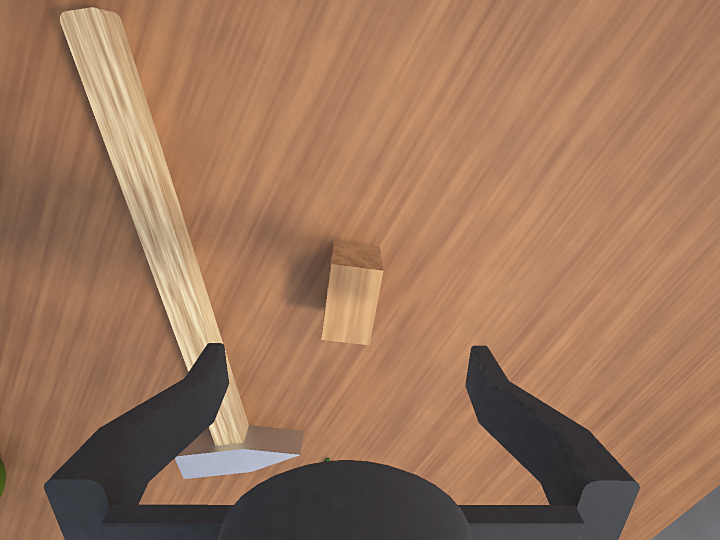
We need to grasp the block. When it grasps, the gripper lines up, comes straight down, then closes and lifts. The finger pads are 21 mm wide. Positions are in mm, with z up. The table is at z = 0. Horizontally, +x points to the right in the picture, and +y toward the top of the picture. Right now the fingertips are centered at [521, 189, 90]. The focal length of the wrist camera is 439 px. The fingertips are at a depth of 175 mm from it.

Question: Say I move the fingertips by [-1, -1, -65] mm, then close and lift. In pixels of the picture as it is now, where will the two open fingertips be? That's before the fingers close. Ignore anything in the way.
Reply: [256, 291] and [436, 293]

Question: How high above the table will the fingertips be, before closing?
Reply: 24 mm

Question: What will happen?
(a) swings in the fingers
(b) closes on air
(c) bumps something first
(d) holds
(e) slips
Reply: d

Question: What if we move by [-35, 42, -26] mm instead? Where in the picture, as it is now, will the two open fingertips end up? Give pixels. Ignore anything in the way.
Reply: [144, 242] and [378, 246]

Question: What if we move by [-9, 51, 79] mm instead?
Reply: [29, 406] and [547, 409]

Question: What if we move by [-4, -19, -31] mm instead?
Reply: [240, 357] and [440, 359]

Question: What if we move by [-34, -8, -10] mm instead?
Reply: [154, 367] and [380, 369]
